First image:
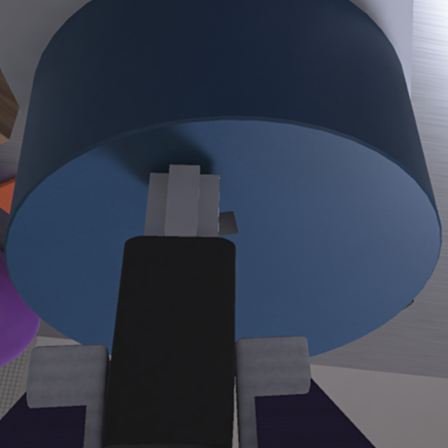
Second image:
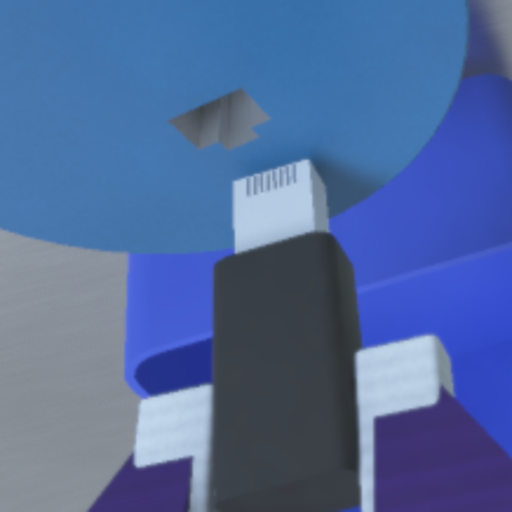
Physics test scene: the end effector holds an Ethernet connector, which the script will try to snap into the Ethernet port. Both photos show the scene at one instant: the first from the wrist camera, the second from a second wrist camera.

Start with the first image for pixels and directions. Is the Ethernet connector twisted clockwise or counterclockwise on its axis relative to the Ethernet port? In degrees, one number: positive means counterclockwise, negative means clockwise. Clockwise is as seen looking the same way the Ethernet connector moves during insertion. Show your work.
Across its leading end, its midline runs from (151, 184) to (219, 186)
Matched to the Ethernet port, that would run from (152, 188) to (219, 182)
So it's rolled about 10° clockwise
Answer: -10

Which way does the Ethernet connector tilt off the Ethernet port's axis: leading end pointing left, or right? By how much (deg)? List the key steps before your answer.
Leading end at (185, 185)
30 mm back along its center line: (175, 339)
If it were straight, that would be at (184, 339)
The difference has a component of 9.0 px left
At about 6.82 px/mm, that's 9.0 / 6.82 = 1.3 mm
Its tail end leans asin(1.3 / 30) = 2° that way, so its leading end points right
Answer: 2 degrees right

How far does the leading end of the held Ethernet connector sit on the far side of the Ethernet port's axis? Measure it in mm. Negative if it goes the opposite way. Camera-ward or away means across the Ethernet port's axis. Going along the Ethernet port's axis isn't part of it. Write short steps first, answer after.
The first image: leading end at (185, 185), Ethernet port at (204, 226)
The second image: leading end at (279, 182), Ethernet port at (219, 119)
Let g be the gap along the axis, d the offset away from the first image's camera, and s the offset to the right in the first image
s ≈ -3.3 mm
In the first image it looks -7.0 mm out along the axis: 0.79 g + 0.61 d + 0.01 s = -7.0
In the second image it looks 8.5 mm out along the axis: 0.72 g - 0.62 d + 0.32 s = 8.5
Solving: g = 1.6 mm, d = -13.5 mm
Answer: -13.5

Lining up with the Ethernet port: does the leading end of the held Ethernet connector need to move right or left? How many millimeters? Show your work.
Leading end at (185, 185), Ethernet port at (204, 226)
Gap along the axis ≈ 1.6 mm
Pushed straight in, it lands at (185, 178)
Its miss has a component of 18.3 px left
Scale that way ≈ 5.61 px/mm
Offset = 18.3 / 5.61 = 3.3 mm
Answer: 3.3 mm right
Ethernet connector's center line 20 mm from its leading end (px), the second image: (286, 295)
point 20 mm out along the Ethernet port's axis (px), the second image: (212, 235)
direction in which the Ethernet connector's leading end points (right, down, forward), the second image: [-0.16, -0.77, 0.62]
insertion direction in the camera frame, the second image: [-0.11, -0.77, 0.62]
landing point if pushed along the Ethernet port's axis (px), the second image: (279, 174)

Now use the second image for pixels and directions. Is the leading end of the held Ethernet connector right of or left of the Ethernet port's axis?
right

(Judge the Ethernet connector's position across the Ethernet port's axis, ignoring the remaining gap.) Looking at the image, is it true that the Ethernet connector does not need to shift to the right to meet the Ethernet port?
Yes
